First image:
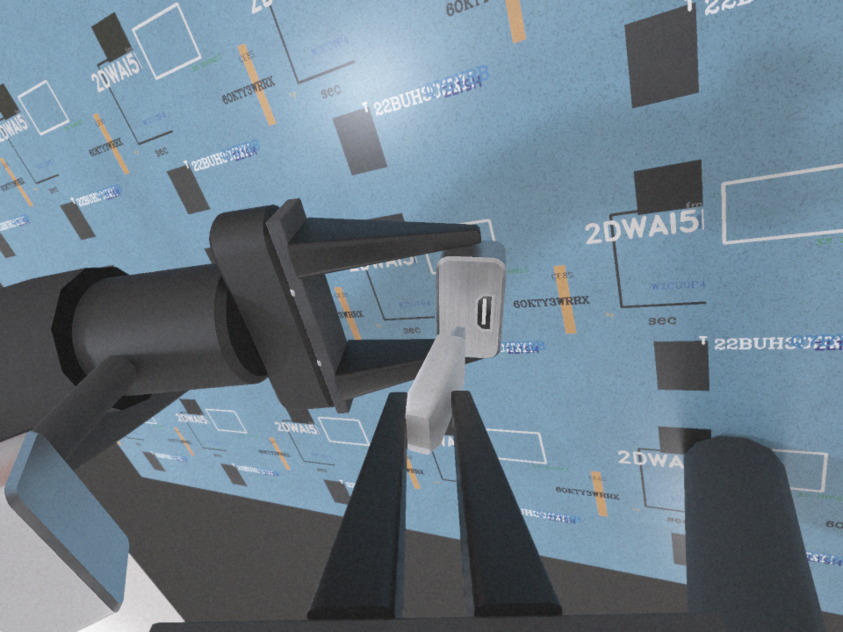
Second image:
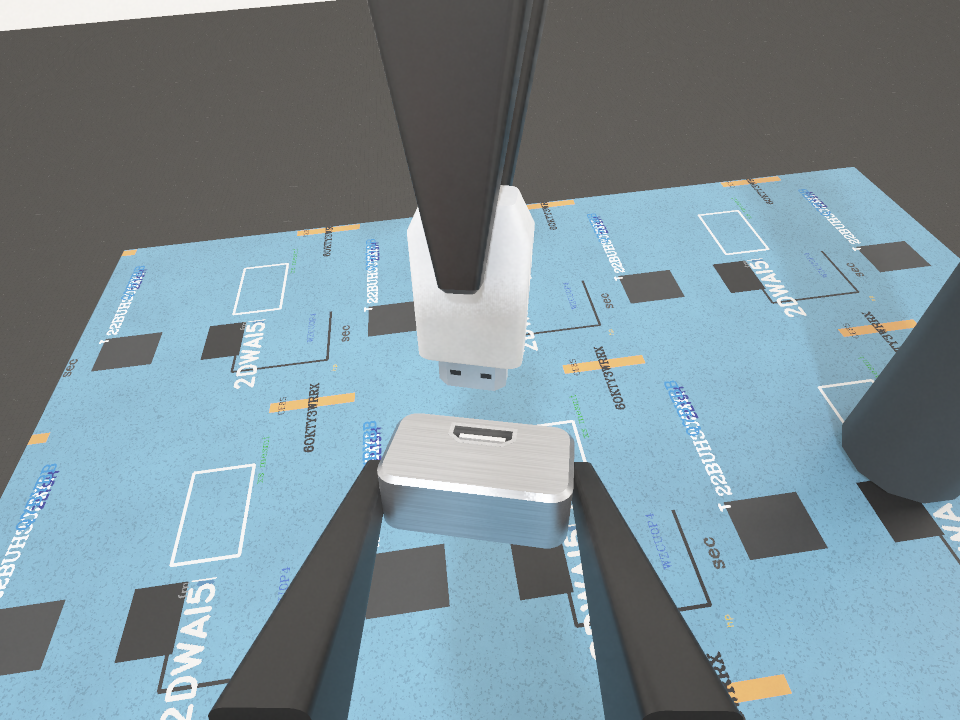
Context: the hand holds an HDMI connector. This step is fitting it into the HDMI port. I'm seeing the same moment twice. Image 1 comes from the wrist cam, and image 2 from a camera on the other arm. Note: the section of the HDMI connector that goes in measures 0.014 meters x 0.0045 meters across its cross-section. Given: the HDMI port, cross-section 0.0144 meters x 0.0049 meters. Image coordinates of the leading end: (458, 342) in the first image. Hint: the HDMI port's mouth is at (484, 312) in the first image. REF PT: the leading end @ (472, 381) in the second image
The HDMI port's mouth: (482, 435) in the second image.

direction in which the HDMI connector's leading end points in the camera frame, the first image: [0.32, -0.55, 0.77]
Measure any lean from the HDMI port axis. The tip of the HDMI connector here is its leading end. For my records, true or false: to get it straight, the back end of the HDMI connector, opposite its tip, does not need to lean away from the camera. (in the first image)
True
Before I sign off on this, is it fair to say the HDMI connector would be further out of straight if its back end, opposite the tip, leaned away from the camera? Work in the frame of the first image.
Yes
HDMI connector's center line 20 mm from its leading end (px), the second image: (472, 305)
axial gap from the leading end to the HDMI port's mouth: 21.2 mm
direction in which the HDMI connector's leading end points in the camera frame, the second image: [-0.01, 0.72, 0.69]
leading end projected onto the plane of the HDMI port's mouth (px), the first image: (463, 309)
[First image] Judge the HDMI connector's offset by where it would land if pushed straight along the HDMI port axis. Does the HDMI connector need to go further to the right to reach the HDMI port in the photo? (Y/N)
Y
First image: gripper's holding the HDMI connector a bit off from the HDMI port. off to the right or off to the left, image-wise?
to the left
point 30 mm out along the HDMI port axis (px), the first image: (481, 362)
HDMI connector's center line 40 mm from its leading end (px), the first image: (420, 429)
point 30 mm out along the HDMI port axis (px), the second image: (482, 326)
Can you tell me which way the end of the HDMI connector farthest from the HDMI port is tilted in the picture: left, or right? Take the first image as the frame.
Left
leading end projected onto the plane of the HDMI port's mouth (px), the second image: (473, 456)
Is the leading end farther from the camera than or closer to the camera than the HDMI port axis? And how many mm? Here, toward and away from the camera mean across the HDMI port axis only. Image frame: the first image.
closer, 0.4 mm
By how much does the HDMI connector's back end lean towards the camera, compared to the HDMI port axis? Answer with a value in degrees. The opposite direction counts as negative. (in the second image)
+10.8
